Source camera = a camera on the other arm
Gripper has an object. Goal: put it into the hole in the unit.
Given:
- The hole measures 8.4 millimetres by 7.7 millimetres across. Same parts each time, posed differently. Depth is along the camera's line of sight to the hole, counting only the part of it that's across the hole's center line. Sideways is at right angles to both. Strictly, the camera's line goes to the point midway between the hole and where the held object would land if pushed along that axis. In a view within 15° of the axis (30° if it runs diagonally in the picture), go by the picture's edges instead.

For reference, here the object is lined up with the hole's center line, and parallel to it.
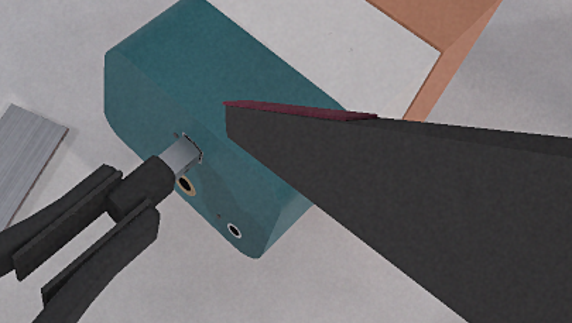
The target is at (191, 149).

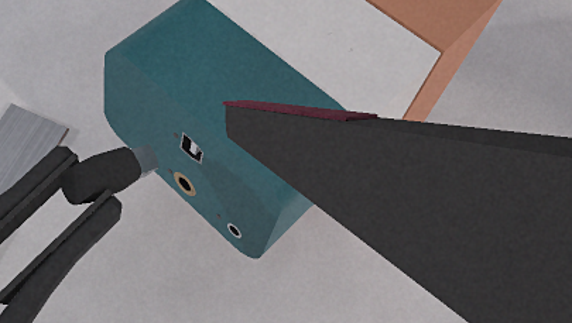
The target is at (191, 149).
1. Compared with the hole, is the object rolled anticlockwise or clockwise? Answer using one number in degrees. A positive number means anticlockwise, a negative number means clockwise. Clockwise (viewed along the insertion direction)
-20
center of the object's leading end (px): (146, 160)
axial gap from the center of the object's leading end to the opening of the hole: 14.9 mm

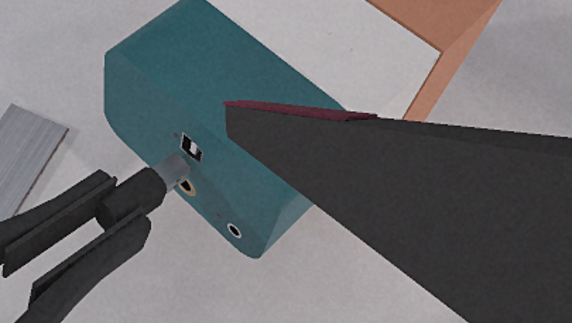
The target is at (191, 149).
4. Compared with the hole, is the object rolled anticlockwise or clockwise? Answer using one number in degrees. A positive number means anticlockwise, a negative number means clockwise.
-3
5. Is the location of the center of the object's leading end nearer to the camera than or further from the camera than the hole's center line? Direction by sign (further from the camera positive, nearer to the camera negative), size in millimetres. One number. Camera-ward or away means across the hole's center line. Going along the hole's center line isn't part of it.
7.9
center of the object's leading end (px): (181, 166)
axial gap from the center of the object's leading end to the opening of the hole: 2.7 mm

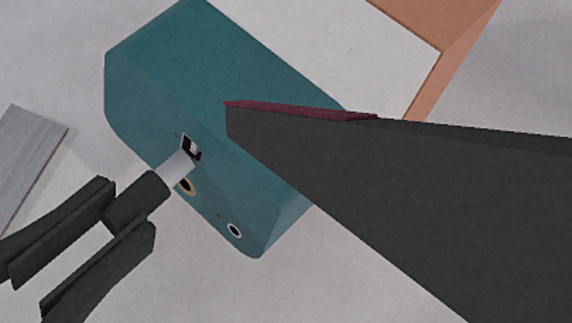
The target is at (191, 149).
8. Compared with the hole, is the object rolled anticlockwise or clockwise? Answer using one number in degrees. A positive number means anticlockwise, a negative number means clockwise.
-20
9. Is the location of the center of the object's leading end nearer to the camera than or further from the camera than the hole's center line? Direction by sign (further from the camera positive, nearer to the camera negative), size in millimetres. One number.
4.2
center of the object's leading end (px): (185, 158)
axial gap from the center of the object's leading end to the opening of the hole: 1.7 mm

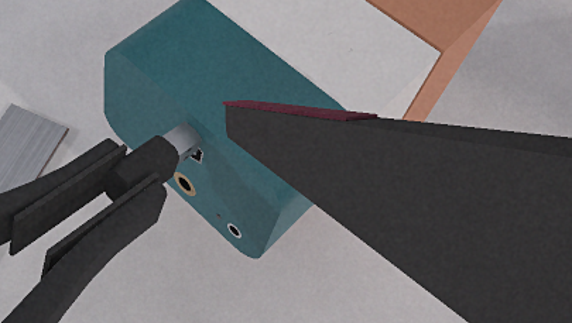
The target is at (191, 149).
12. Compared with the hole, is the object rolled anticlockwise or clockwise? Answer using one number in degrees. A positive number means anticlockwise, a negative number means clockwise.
1
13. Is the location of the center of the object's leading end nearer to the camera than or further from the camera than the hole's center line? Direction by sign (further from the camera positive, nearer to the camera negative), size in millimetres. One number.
-7.1
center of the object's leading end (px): (191, 137)
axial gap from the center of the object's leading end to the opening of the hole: 1.0 mm

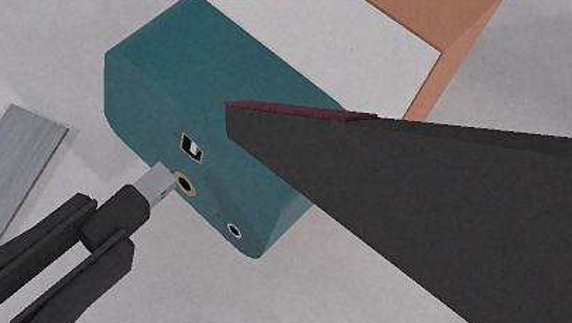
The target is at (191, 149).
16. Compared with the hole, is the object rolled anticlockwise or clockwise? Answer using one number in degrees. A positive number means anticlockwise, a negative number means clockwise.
-1
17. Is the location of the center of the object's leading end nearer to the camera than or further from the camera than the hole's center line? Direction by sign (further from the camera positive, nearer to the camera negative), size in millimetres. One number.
-0.4
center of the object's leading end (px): (168, 174)
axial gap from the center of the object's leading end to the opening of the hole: 11.6 mm

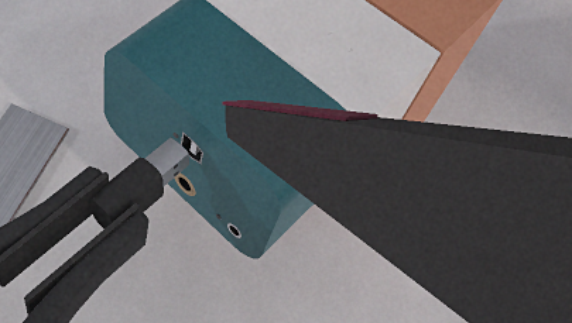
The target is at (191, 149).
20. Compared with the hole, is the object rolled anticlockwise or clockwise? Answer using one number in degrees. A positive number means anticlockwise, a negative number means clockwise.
10
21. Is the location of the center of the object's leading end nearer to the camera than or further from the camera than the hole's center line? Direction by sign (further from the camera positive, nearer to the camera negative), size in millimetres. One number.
-4.2
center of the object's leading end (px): (180, 151)
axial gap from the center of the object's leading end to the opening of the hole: 5.4 mm

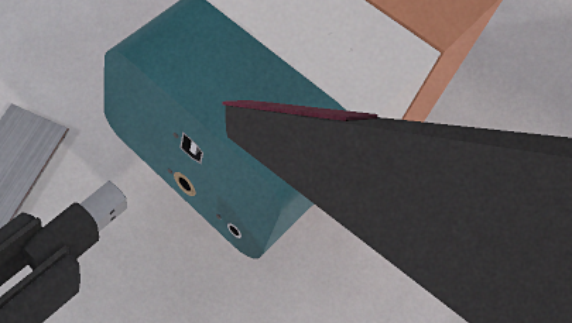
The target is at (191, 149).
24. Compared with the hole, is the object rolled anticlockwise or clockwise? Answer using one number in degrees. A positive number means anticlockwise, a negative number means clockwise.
7
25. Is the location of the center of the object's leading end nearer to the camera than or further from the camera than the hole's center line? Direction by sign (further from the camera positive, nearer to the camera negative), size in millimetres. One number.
1.1
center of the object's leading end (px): (118, 195)
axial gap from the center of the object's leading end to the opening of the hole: 26.9 mm
